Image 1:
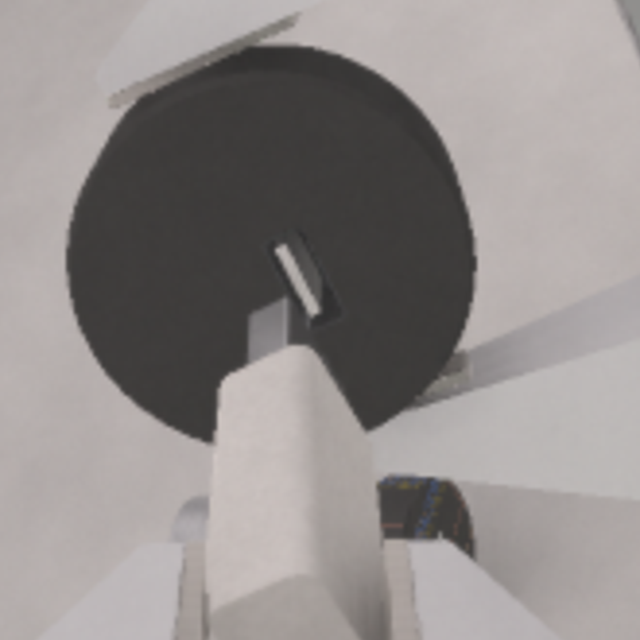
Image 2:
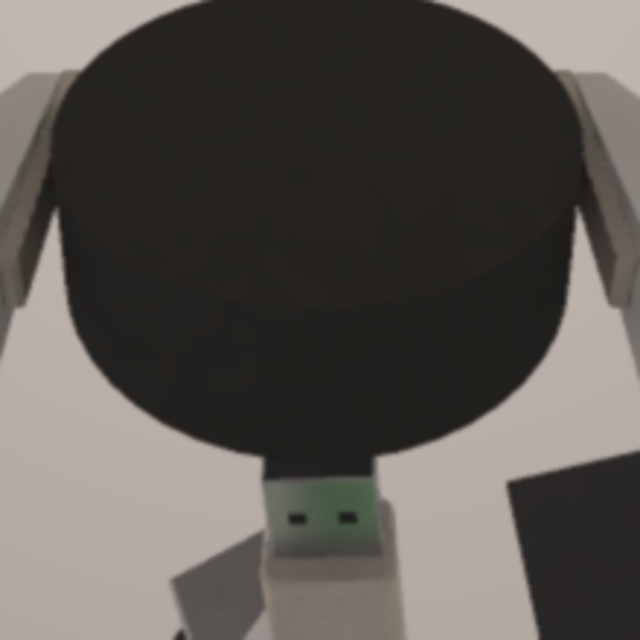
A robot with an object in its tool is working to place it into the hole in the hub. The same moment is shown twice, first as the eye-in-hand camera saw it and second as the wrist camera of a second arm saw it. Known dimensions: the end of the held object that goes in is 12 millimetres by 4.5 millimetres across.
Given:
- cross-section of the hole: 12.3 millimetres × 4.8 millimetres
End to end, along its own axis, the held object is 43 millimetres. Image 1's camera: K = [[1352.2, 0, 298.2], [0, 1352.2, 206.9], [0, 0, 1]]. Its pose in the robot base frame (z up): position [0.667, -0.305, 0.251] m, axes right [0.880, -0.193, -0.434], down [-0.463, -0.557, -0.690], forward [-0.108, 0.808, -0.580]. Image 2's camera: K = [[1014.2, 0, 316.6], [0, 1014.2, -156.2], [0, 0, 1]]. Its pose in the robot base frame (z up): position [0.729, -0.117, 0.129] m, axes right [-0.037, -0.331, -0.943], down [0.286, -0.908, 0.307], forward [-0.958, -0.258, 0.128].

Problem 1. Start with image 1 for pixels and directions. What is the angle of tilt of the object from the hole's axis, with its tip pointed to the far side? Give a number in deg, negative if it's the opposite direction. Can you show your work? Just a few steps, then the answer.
Tip at [296, 351]
30 mm back along its center line: [298, 539]
If it were straight, that would be at [288, 511]
The difference has a component of 29.1 px to the far side
At about 10.85 px/mm, that's 29.1 / 10.85 = 2.7 mm
Its tail end leans asin(2.7 / 30) = 5° that way, so its tip points to the near side
Answer: -5
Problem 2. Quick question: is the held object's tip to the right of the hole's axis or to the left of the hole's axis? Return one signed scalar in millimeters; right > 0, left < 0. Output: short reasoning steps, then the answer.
Tip at [296, 351], hole at [304, 280]
Gap along the axis ≈ 24.6 mm
Pushed straight in, it lands at [301, 262]
Its miss has a component of 4.5 px left
Scale that way ≈ 8.46 px/mm
Offset = 4.5 / 8.46 = 0.5 mm
Answer: -0.5
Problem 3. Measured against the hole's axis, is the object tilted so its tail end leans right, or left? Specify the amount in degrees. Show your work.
Tip at [296, 351]
30 mm back along its center line: [298, 539]
If it were straight, that would be at [288, 511]
The difference has a component of 11.1 px right
At about 12.48 px/mm, that's 11.1 / 12.48 = 0.9 mm
Its tail end leans asin(0.9 / 30) = 2° that way, so its tip points left
Answer: Right, 2°
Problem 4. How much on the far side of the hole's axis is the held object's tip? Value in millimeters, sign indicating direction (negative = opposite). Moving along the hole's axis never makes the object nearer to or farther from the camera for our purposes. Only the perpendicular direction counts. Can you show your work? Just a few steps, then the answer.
Image 1: tip at [296, 351], hole at [304, 280]
Image 2: tip at [318, 459], hole at [341, 269]
Let g be the gap along the axis, d the offset away from image 1's camera, and s the offset to the right in image 1
s ≈ -0.5 mm
In image 1 it looks 7.1 mm out along the axis: 0.38 g + 0.93 d = 7.1
In image 2 it looks 18.4 mm out along the axis: 0.73 g - 0.34 d + 0.59 s = 18.4
Solving: g = 24.5 mm, d = -2.4 mm
Answer: -2.4
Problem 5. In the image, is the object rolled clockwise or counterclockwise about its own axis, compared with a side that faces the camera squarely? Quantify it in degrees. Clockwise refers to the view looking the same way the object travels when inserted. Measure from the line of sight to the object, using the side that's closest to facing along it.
Counterclockwise, 28°
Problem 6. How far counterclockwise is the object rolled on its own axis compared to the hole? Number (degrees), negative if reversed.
2
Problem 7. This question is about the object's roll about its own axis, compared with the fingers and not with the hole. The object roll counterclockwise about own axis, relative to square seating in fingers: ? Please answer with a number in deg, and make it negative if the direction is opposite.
28
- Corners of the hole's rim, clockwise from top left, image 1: [263, 244], [300, 228], [345, 315], [309, 330]
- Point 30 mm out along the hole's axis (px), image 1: [300, 396]
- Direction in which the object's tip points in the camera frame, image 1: [-0.01, -0.41, 0.91]
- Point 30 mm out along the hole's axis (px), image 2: [339, 491]
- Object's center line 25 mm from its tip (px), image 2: [338, 616]
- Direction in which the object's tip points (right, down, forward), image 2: [-0.09, -0.93, -0.36]
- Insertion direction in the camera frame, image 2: [0.00, -0.94, -0.35]
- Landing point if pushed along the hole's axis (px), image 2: [318, 273]
